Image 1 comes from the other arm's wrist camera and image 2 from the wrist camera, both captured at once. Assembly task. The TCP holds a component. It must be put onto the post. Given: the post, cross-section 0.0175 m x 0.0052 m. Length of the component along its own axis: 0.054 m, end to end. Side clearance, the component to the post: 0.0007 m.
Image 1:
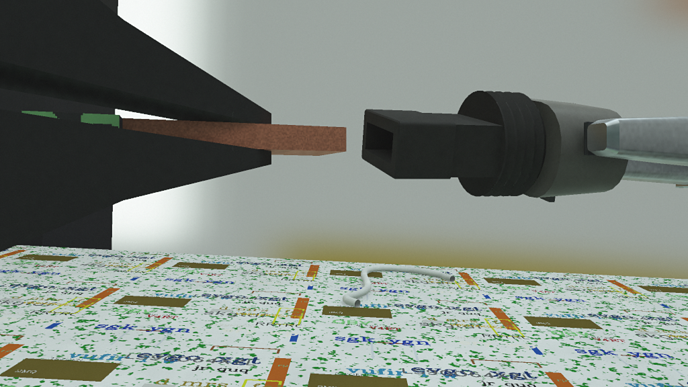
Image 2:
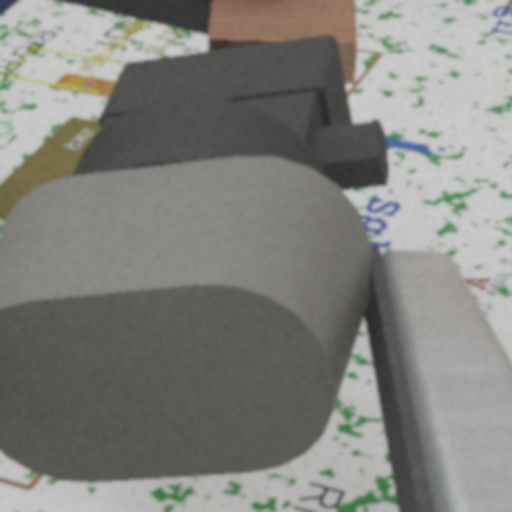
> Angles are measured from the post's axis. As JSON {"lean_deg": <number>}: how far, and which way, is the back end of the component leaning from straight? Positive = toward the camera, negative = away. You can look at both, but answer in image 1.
{"lean_deg": 6}

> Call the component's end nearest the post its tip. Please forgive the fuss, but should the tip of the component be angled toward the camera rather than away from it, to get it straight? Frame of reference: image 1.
Yes

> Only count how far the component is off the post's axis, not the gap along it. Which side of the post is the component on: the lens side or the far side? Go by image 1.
the lens side
